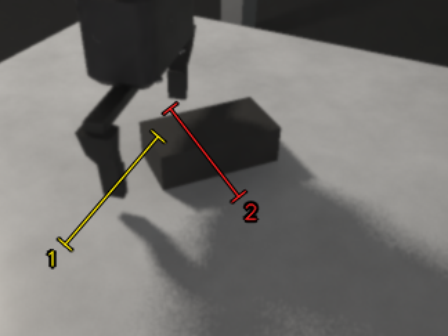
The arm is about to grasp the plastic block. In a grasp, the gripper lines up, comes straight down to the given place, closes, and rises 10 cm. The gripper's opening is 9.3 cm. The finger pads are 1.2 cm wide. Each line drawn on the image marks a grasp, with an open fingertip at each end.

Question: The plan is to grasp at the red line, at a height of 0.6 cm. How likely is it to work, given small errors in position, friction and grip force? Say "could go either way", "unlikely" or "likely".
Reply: likely
